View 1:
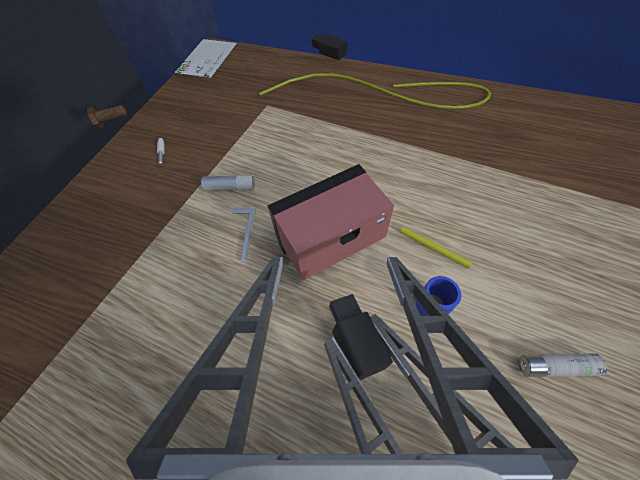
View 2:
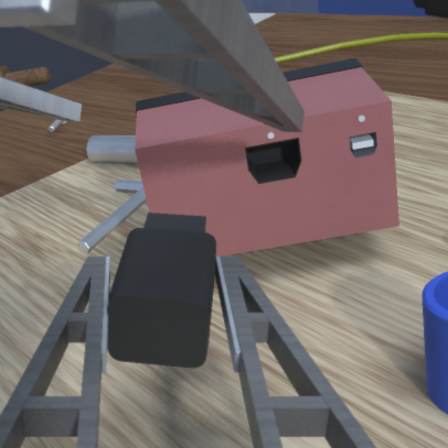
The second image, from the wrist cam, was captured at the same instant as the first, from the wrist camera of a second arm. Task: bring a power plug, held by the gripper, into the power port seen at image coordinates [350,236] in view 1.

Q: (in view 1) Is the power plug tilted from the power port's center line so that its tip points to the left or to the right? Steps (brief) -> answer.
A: Tip at (339, 301)
30 mm back along its center line: (360, 344)
If it were straight, that would be at (365, 342)
The difference has a component of 5.2 px to the left
At about 1.65 px/mm, that's 5.2 / 1.65 = 3.2 mm
Its back end leans asin(3.2 / 30) = 6° that way, so its tip points to the right
Answer: right

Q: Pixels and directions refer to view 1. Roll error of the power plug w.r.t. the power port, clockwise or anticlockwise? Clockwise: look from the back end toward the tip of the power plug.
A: clockwise

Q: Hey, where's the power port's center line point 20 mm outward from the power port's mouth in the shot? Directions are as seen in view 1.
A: (365, 257)

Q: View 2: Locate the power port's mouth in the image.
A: (274, 161)

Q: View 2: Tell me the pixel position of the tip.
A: (176, 233)

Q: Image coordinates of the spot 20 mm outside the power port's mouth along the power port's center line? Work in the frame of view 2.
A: (284, 188)

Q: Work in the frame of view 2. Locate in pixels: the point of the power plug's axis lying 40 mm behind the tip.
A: (160, 315)

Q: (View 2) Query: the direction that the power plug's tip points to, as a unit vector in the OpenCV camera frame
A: [0.15, -0.44, 0.88]

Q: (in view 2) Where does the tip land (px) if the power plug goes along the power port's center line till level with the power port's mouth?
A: (173, 176)

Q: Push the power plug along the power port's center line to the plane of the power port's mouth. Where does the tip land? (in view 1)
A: (311, 255)
